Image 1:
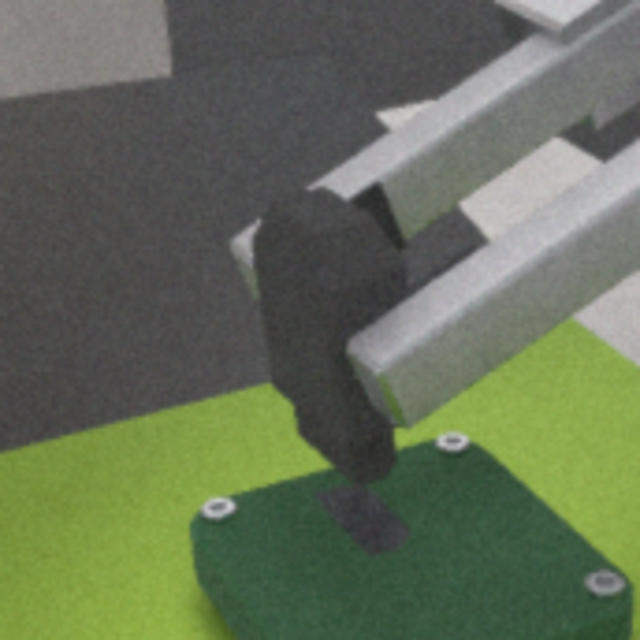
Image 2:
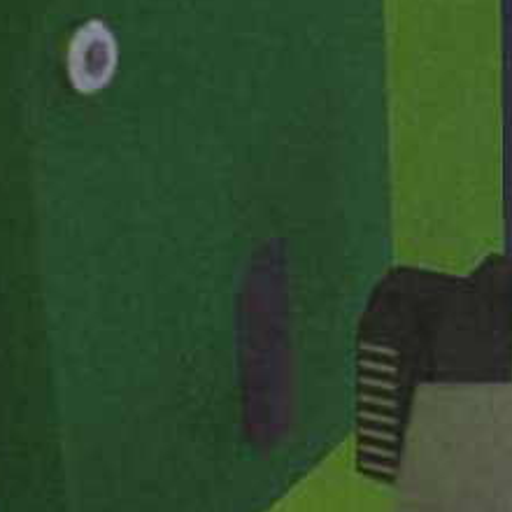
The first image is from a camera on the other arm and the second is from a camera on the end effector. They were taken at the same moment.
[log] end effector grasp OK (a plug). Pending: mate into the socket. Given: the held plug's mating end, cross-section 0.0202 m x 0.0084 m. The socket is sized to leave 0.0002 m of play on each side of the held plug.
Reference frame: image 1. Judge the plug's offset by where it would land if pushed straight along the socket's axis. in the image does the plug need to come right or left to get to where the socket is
right
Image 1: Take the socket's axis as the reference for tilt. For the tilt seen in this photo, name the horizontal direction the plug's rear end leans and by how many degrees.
Left, 4°
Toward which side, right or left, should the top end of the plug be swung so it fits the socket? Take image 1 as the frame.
right
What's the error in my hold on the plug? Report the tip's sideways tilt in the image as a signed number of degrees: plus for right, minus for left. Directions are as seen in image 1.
4°
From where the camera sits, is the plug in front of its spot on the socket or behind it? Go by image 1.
behind
